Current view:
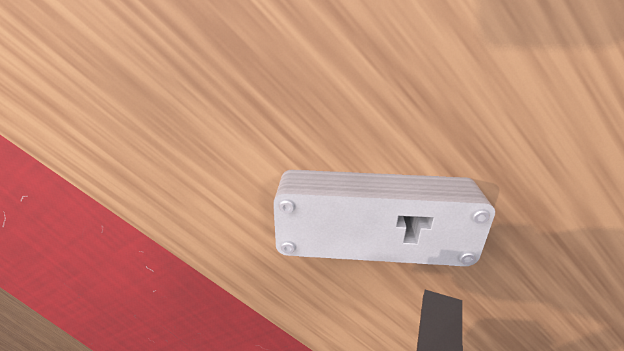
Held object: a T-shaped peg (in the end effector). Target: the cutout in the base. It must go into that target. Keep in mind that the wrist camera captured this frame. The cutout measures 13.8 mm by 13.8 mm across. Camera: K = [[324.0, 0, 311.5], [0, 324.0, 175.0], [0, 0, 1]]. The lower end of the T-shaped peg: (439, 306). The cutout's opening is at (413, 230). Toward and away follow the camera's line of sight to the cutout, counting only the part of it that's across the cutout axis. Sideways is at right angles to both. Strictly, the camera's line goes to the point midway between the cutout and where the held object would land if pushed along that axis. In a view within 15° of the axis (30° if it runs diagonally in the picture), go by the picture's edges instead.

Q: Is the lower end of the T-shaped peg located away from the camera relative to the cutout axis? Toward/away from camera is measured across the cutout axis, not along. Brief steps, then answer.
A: Tip at (439, 306), cutout at (413, 230)
Gap along the axis ≈ 26.8 mm
Pushed straight in, it lands at (422, 253)
Its miss has a component of 24.1 px away from the camera
Scale that way ≈ 1.86 px/mm
Offset = 24.1 / 1.86 = 13.0 mm
So: yes
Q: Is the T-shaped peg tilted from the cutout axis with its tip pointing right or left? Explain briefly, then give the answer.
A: Tip at (439, 306)
10 mm back along its center line: (438, 330)
If it were straight, that would be at (447, 331)
The difference has a component of 9.2 px left
At about 3.18 px/mm, that's 9.2 / 3.18 = 2.9 mm
Its back end leans asin(2.9 / 10) = 17° that way, so its tip points right
So: right
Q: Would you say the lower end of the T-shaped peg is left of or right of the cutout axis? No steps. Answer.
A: right
